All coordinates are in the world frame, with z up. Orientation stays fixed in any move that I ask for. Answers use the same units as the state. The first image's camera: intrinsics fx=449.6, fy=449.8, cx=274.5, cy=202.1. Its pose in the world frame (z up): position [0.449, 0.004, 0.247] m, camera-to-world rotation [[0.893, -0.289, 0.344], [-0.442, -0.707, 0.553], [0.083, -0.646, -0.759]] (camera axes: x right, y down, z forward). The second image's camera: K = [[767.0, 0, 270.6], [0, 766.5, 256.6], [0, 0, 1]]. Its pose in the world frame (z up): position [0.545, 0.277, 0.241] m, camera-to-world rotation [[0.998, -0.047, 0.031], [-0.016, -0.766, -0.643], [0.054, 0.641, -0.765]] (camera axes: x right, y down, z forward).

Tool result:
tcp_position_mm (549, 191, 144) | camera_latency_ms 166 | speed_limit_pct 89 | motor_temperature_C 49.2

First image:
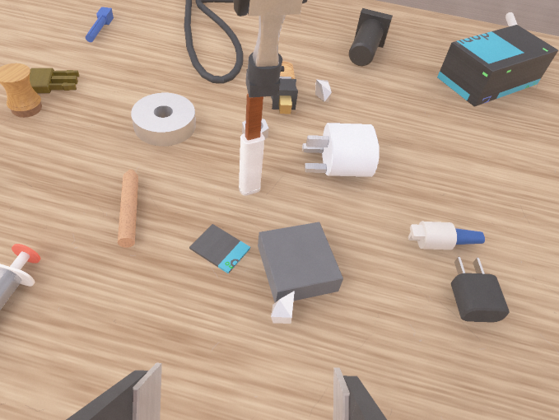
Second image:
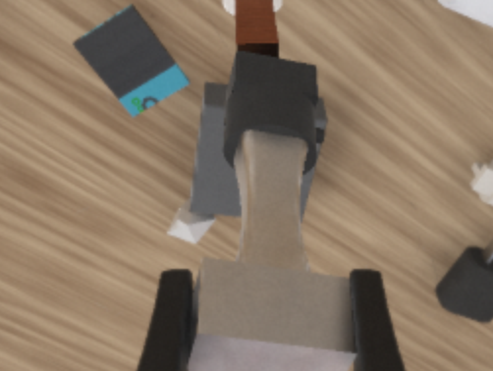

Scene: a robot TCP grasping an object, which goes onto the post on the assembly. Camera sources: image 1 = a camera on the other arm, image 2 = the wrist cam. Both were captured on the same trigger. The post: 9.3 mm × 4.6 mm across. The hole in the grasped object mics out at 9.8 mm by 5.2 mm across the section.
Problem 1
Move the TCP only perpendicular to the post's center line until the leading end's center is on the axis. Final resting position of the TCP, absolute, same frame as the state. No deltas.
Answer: (547, 195, 144)

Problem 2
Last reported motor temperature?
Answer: 49.2 C
